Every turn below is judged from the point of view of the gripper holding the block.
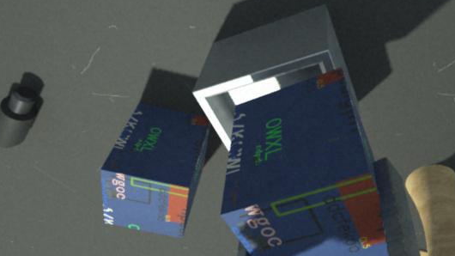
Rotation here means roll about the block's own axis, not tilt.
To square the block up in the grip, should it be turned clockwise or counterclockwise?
Counterclockwise
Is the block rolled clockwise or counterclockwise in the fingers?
Clockwise
